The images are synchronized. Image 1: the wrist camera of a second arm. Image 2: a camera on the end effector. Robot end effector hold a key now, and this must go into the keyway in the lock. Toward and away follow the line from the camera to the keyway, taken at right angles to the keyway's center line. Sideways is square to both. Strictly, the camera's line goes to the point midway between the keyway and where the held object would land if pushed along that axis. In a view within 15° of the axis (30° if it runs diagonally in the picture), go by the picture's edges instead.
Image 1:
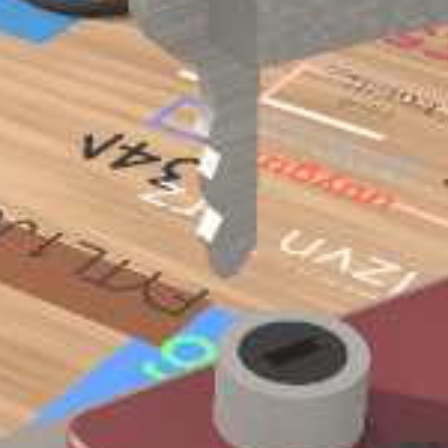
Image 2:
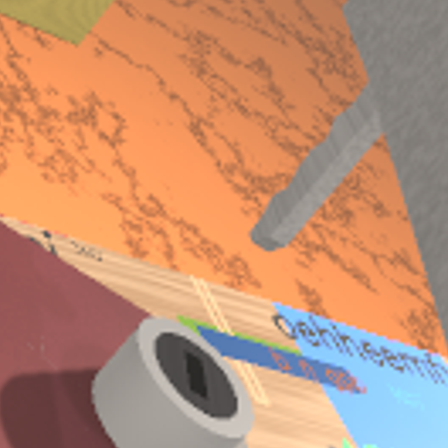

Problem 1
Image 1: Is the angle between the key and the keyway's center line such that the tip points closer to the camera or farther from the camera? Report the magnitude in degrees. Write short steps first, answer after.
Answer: Tip at (223, 271)
20 mm back along its center line: (224, 119)
If it were straight, that would be at (230, 118)
The difference has a component of 1.9 px closer to the camera
At about 4.48 px/mm, that's 1.9 / 4.48 = 0.4 mm
Its back end leans asin(0.4 / 20) = 1° that way, so its tip points farther from the camera
Answer: farther, 1°

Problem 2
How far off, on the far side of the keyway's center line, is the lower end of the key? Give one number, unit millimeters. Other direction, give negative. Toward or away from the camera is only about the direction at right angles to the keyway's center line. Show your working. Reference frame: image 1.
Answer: Image 1: tip at (223, 271), keyway at (292, 352)
Image 2: tip at (258, 242), keyway at (195, 374)
Let g be the gap along the axis, d the offset away from image 1's camera, and s the offset to the right in image 1
s ≈ -8.6 mm
In image 1 it looks 8.7 mm out along the axis: 0.81 g + 0.58 d + 0.01 s = 8.7
In image 2 it looks -5.1 mm across the axis (right is positive): 0.99 d - 0.12 s = -5.1
Solving: g = 15.3 mm, d = -6.2 mm
Answer: -6.2

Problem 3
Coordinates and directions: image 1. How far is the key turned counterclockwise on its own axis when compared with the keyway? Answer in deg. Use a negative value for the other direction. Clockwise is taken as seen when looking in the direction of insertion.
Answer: 1
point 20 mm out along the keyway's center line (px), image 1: (302, 211)
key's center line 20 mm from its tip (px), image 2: (352, 130)
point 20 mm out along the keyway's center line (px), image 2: (293, 265)
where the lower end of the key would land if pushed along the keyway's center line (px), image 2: (189, 322)
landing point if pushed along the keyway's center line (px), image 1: (218, 378)

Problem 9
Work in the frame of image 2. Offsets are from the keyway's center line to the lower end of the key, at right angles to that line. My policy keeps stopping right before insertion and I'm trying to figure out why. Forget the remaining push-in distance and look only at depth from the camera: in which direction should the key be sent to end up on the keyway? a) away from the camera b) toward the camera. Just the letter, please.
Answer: b

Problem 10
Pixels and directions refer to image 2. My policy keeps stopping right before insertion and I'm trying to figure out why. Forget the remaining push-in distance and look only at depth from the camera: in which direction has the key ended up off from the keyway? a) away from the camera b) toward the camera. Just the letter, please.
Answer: a
